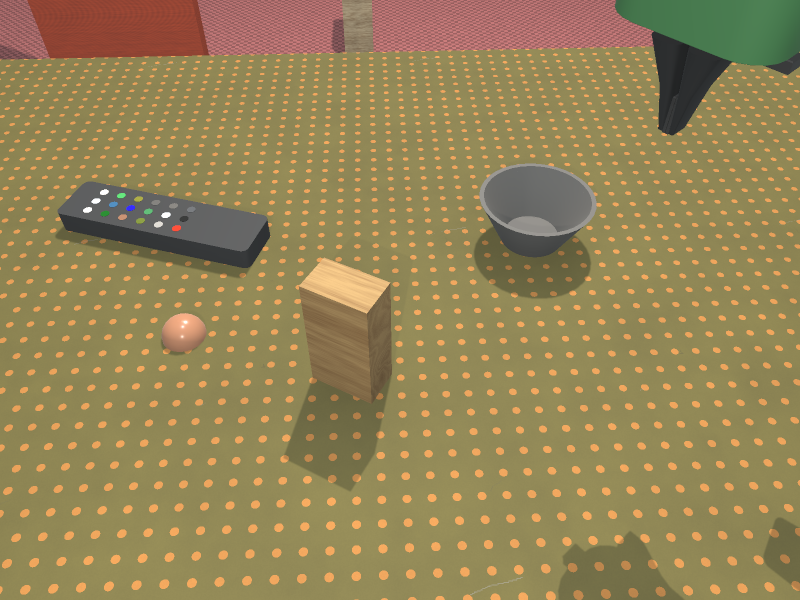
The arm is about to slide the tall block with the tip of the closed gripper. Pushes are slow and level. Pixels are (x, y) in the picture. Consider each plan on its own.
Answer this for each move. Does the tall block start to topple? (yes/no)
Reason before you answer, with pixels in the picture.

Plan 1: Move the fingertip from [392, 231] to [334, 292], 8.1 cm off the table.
Center of mass: [348, 333]
The push is 8.1 cm up, and the edge of the base is 1.4 cm past the center of mass.
Tipping takes table friction over about 0.2, and most tables have more.
Answer: yes

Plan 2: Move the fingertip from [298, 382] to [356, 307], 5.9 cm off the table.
Center of mass: [348, 333]
The push is 5.9 cm up, and the edge of the base is 1.4 cm past the center of mass.
Tipping takes table friction over about 0.2, and most tables have more.
Answer: yes
